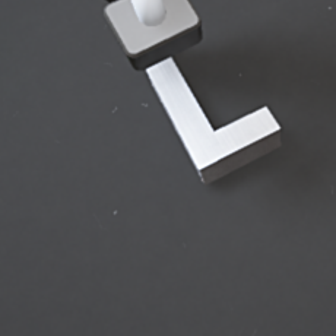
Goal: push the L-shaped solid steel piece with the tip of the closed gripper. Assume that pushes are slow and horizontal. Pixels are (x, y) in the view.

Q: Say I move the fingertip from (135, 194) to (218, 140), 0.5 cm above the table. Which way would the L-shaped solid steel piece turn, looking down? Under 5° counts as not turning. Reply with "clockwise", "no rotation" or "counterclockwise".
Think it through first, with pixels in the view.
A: In the view, it goes mostly right.
The center of mass is at (203, 123). Projected to the push's height, it's at (205, 128).
The push's line passes below the center of mass.
Pushing right, below the center of mass, turns it counterclockwise.
Answer: counterclockwise
